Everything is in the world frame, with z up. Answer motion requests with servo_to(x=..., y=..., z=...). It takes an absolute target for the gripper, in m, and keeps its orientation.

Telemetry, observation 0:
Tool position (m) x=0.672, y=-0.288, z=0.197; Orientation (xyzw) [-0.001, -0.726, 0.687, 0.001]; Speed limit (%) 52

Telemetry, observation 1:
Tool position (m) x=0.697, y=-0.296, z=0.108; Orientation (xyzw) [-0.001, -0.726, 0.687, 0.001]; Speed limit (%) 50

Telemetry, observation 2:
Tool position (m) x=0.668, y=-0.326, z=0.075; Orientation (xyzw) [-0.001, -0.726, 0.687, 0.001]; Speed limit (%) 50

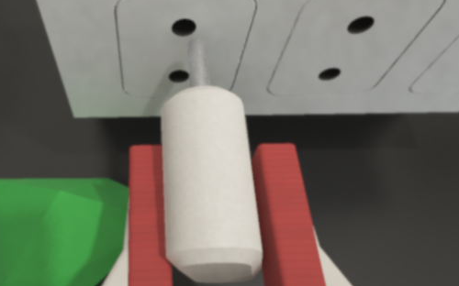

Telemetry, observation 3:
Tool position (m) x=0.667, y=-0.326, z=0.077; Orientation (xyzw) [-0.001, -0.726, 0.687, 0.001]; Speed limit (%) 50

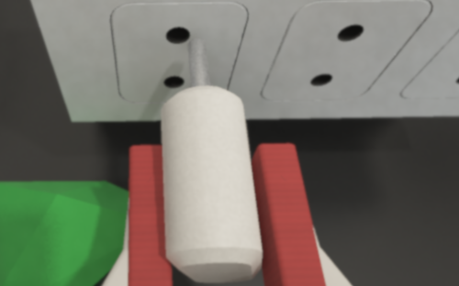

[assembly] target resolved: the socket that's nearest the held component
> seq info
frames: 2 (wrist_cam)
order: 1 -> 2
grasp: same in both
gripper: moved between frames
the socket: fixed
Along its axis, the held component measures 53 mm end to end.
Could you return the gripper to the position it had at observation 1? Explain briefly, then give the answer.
Now at x=0.667, y=-0.326, z=0.077
Move by x=0.030, y=0.030, z=0.031
x: 0.667 + 0.030 = 0.697
y: -0.326 + 0.030 = -0.296
z: 0.077 + 0.031 = 0.108
=> servo_to(x=0.697, y=-0.296, z=0.108)
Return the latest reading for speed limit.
50%
